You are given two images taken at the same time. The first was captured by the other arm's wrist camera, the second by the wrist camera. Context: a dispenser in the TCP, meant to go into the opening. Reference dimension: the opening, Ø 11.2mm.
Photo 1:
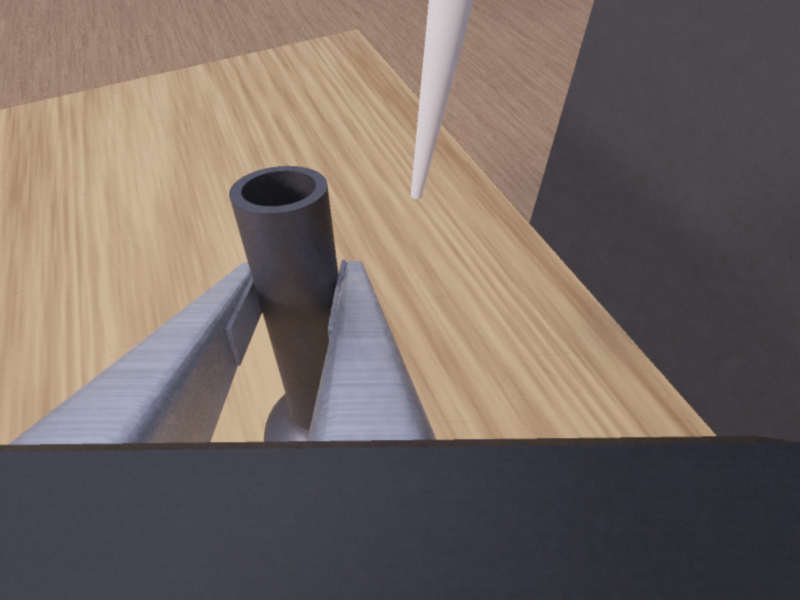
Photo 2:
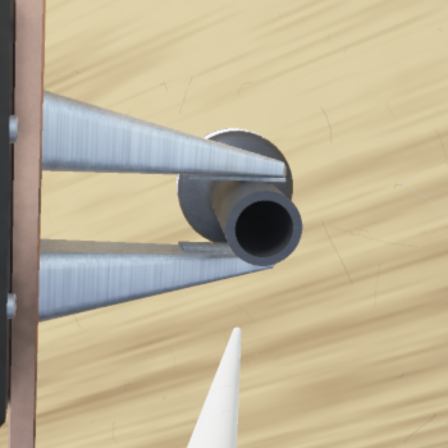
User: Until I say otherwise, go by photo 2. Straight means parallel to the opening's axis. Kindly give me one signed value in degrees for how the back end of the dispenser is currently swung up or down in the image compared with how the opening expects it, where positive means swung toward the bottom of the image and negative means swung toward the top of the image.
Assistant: +6.6°

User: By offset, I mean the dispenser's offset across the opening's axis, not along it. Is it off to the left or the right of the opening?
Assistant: left

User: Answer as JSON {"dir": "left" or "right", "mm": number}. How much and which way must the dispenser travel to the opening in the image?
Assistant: {"dir": "right", "mm": 4.2}

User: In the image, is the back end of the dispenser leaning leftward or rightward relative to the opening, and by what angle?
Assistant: Leftward, 9.1°

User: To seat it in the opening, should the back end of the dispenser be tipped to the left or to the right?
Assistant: right

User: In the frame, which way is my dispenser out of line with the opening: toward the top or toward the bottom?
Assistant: bottom

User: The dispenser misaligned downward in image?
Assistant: Yes

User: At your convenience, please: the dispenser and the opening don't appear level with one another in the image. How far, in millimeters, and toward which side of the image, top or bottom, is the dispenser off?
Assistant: Toward the bottom, 20.6 mm
